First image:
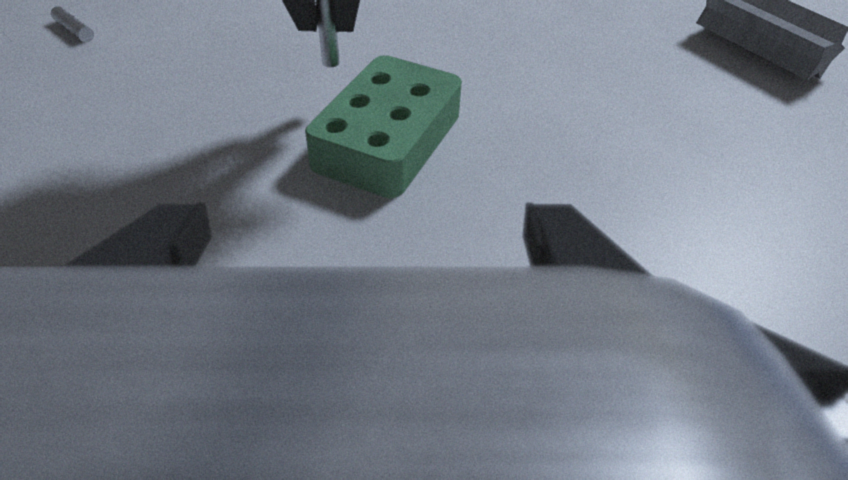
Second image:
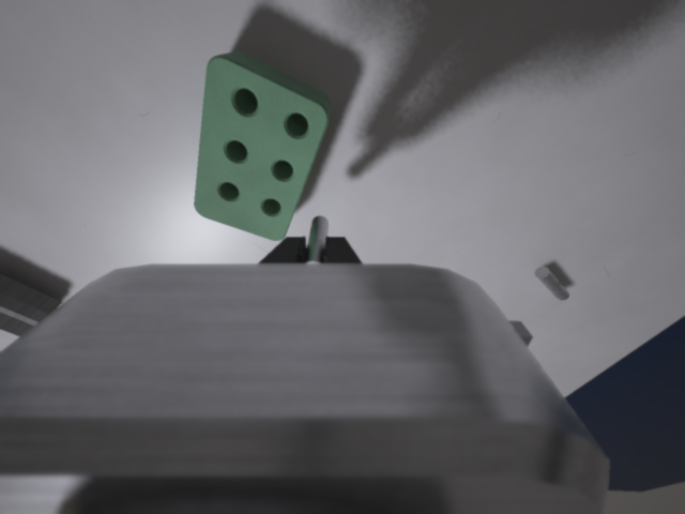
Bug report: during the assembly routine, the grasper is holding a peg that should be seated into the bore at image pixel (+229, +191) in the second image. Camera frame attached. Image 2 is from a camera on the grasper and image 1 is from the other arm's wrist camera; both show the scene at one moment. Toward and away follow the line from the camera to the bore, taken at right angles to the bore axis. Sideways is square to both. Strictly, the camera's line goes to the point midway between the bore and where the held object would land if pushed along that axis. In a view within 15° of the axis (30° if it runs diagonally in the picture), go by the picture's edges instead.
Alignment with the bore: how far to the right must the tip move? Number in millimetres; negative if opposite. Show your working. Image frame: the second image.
Tip at (320, 223), bore at (229, 191)
Gap along the axis ≈ 3.1 mm
Pushed straight in, it lands at (320, 219)
Its miss has a component of 95.4 px to the right
Scale that way ≈ 2.17 px/mm
Offset = 95.4 / 2.17 = 44.0 mm
Answer: -44.0

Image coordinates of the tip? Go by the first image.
(330, 62)

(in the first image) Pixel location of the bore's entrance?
(419, 89)

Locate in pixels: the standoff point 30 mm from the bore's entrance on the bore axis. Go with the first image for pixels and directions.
(420, 28)

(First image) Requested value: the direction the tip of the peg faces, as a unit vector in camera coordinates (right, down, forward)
[-0.03, 0.68, 0.73]

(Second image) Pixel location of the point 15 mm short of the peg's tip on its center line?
(317, 241)

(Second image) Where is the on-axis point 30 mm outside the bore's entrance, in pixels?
(202, 229)

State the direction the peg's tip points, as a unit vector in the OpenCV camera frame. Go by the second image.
[0.02, -0.64, 0.77]

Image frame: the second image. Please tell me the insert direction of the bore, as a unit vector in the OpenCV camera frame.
[0.02, -0.64, 0.77]

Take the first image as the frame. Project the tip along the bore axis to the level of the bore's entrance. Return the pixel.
(331, 68)

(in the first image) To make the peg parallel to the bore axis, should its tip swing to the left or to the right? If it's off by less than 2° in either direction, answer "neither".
neither
